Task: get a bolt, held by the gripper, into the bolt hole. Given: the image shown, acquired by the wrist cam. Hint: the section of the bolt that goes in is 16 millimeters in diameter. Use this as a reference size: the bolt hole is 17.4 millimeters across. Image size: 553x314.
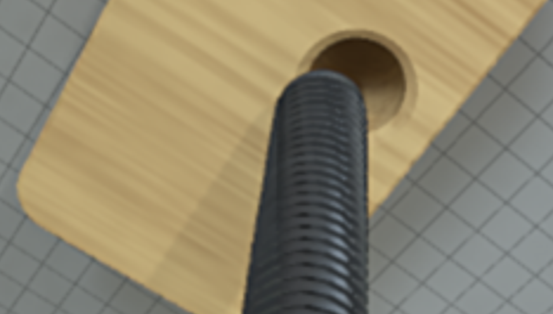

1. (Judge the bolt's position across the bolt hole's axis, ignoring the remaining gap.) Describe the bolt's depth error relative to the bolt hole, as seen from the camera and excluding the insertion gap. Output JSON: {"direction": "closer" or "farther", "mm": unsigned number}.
{"direction": "farther", "mm": 2}
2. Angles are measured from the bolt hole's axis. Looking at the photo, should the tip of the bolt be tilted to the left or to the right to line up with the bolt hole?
To the right.
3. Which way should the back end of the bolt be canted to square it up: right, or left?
It should be canted left.
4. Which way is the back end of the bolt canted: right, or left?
It's canted right.
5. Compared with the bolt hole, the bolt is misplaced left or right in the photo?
Left
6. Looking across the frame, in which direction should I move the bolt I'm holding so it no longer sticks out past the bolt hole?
To the right.
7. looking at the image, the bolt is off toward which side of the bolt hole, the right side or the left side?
the left side
